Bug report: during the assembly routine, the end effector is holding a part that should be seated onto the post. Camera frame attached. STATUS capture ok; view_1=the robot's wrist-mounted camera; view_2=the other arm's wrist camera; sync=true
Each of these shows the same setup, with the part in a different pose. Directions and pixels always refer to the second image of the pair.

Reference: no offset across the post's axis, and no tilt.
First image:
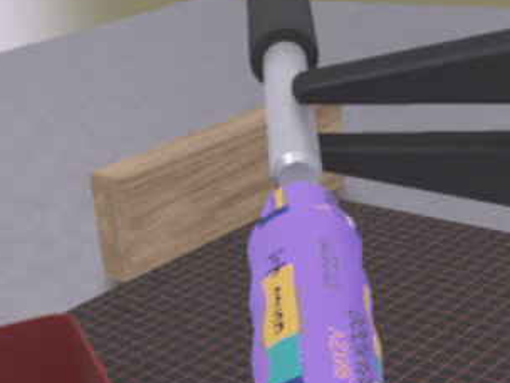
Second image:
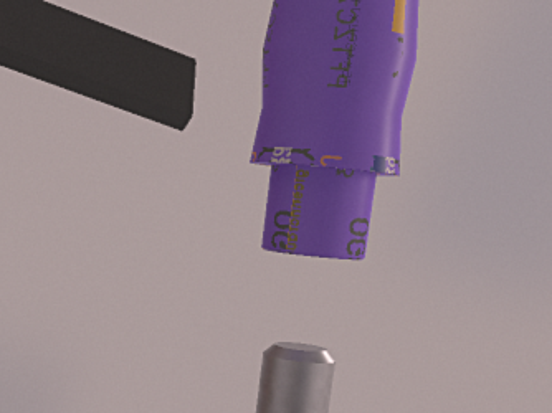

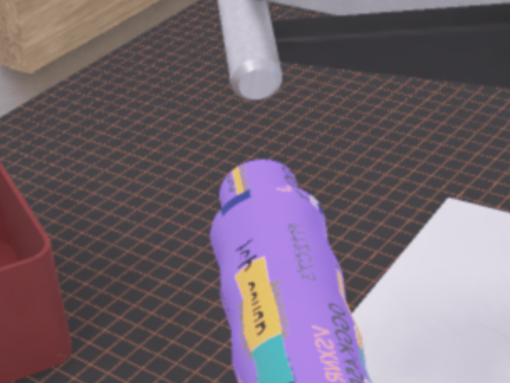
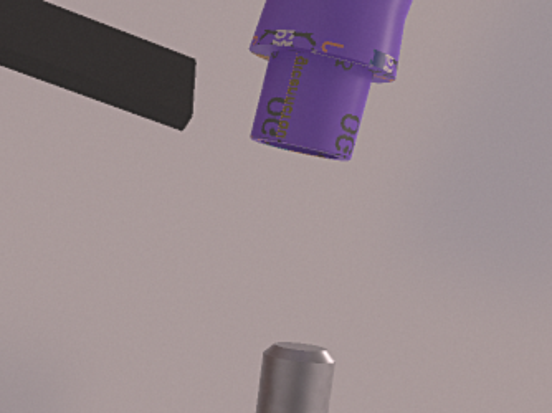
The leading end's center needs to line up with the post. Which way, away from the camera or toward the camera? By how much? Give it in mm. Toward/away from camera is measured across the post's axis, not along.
2 mm toward
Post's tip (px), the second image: (300, 346)
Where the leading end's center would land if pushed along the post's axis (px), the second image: (275, 341)
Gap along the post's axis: 30 mm

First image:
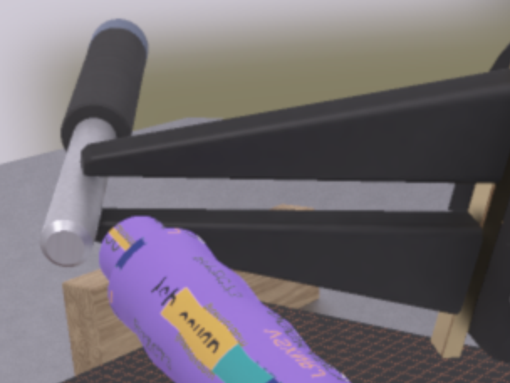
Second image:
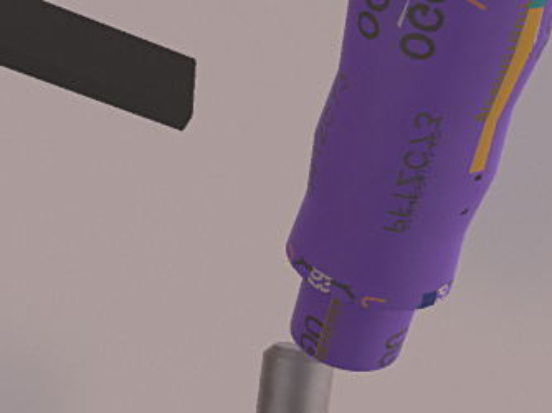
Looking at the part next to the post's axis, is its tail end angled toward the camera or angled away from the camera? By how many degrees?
28° toward
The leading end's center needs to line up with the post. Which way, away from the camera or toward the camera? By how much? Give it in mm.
13 mm away
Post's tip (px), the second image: (300, 346)
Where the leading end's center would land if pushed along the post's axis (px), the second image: (340, 364)
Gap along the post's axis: 4 mm

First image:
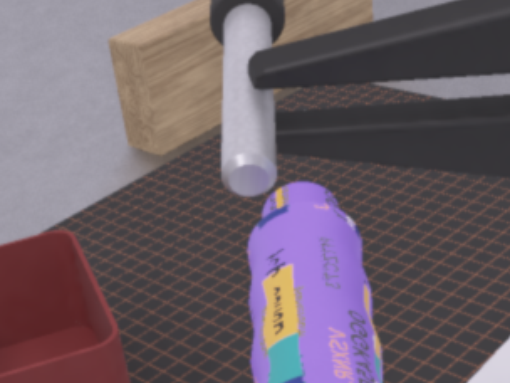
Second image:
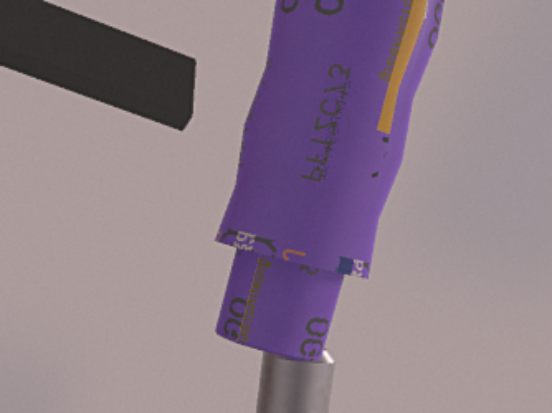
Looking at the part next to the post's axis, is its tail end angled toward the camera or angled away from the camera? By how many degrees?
2° away
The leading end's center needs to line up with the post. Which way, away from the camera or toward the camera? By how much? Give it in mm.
13 mm away
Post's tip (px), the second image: (300, 346)
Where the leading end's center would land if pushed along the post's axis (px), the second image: (266, 354)
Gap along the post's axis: 1 mm
